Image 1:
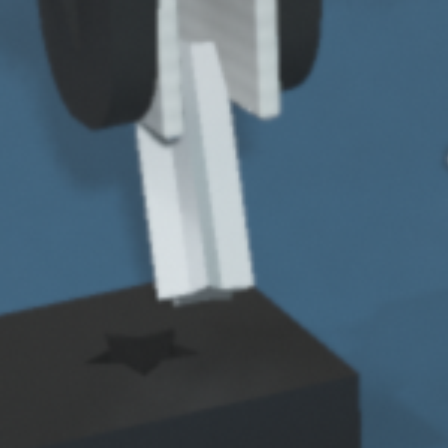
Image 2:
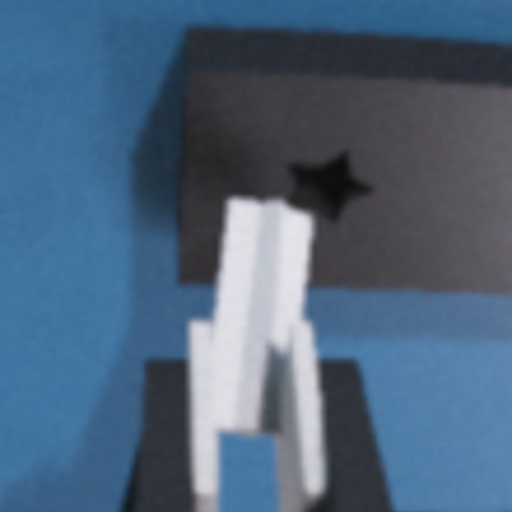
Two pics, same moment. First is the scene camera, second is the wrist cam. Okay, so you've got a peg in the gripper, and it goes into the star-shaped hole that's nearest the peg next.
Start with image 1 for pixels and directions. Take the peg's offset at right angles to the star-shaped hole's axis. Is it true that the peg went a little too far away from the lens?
Yes
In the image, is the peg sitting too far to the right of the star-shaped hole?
Yes
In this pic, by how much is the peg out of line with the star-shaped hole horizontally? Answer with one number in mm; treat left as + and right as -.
-7 mm
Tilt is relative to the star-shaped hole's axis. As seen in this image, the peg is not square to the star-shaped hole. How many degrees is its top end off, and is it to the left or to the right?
4 degrees, to the left
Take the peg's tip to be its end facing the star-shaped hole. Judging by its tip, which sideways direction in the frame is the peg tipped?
Right
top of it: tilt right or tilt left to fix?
right
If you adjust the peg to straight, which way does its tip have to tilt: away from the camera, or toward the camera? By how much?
Away from the camera, 33 degrees
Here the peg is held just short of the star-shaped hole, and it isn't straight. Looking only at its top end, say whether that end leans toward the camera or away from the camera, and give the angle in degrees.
Away from the camera, 33°
